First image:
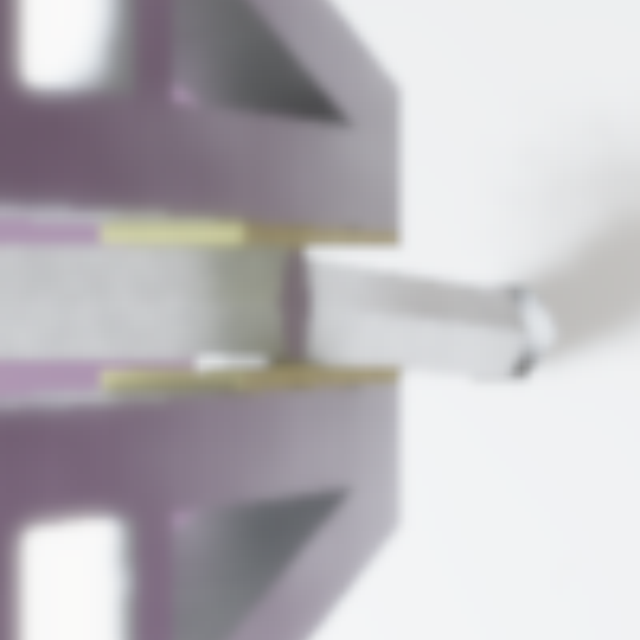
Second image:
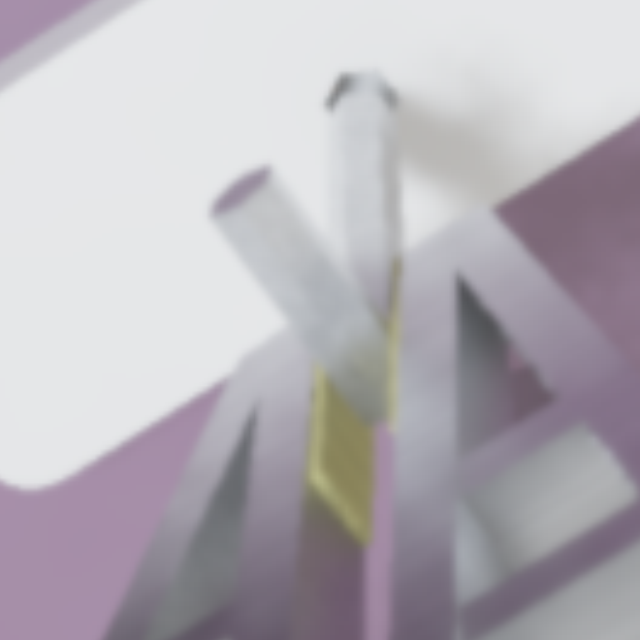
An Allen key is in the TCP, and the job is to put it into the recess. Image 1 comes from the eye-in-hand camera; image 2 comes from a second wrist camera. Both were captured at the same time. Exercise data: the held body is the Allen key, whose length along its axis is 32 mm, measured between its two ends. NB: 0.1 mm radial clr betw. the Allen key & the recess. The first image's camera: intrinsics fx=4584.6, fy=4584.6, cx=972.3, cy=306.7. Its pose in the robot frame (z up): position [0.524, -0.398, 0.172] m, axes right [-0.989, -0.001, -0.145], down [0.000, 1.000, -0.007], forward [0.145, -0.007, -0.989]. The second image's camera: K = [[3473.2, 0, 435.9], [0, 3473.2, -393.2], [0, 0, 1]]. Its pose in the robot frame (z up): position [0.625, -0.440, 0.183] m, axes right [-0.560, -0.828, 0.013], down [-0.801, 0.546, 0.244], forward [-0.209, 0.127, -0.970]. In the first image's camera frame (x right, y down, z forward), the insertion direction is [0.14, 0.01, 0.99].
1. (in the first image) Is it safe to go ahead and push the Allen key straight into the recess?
Yes. It's lined up and straight, so guide it straight in.
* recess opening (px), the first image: (500, 332)
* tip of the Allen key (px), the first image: (482, 333)
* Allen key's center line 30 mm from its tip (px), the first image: (235, 303)
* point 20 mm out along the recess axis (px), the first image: (350, 331)
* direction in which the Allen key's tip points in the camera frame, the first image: [0.14, 0.04, 0.99]
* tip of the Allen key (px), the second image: (361, 121)
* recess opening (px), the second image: (362, 103)
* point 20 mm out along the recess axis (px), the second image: (359, 258)
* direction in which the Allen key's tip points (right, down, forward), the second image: [-0.04, -0.23, 0.97]
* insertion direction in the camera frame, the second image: [-0.01, -0.24, 0.97]
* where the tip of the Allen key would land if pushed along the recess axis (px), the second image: (361, 103)
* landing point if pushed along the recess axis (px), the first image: (499, 333)
